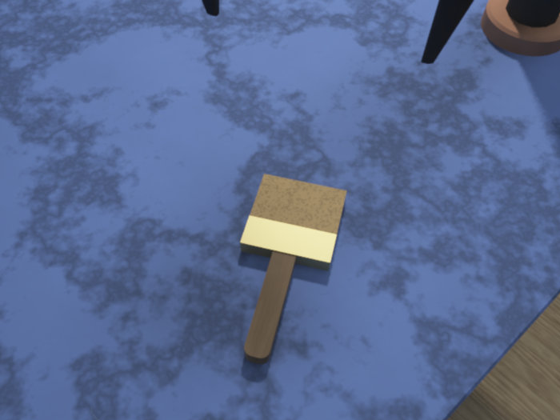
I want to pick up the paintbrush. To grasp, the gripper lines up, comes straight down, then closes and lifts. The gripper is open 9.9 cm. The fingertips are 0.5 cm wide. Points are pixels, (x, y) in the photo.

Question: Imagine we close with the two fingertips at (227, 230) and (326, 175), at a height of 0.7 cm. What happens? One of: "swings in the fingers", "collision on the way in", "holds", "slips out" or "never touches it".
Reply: slips out
